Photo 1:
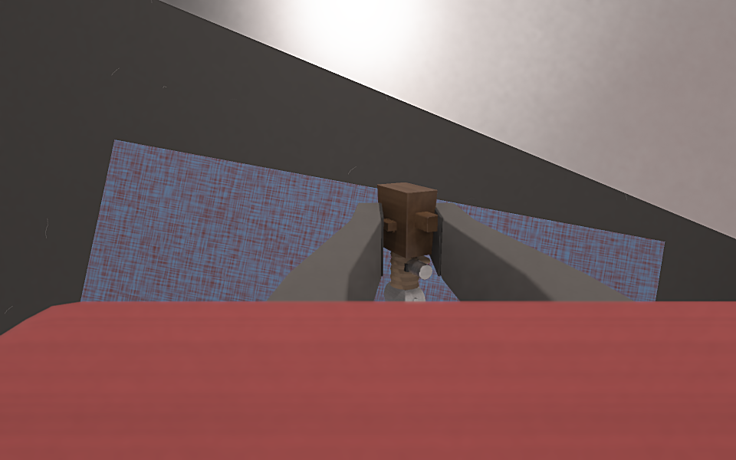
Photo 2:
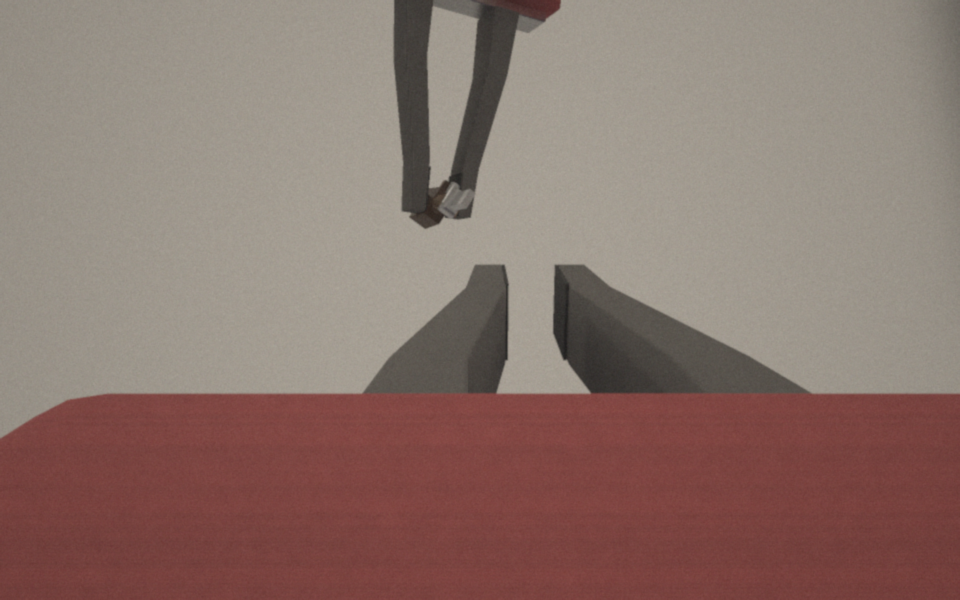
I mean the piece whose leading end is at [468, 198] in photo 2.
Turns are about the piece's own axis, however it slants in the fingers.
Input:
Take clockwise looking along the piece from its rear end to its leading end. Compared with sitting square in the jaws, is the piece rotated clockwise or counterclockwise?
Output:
Counterclockwise

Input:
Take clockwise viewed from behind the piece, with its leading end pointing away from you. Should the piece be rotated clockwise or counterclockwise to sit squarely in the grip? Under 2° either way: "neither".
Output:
Clockwise

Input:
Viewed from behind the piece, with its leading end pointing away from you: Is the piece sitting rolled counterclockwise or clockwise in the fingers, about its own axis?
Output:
Counterclockwise
